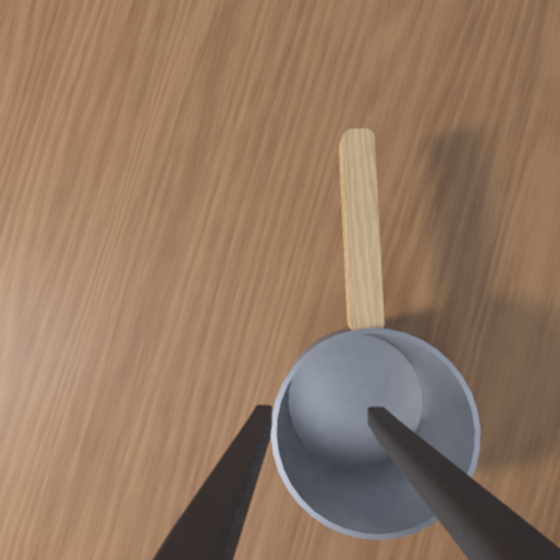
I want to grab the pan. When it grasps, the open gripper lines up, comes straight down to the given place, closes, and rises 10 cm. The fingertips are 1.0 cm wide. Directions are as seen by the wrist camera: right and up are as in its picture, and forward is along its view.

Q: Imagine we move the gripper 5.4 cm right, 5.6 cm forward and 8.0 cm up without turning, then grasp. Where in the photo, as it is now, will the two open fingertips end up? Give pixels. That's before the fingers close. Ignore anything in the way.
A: (356, 256) and (426, 256)

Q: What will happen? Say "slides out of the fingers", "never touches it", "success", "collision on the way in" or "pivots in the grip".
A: never touches it

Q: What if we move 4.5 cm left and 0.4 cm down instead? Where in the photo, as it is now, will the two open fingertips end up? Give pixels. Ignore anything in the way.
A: (179, 423) and (273, 424)

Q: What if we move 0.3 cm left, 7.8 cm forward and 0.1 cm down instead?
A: (271, 369) and (333, 370)
